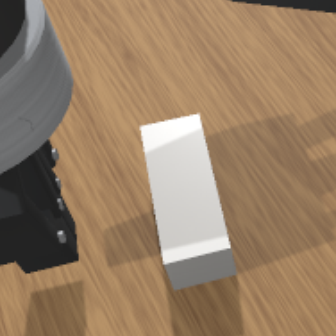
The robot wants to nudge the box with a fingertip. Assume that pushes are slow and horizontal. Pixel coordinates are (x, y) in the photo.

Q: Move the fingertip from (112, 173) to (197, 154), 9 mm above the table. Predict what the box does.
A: It slides, and turns clockwise by about 40° (seen from above).
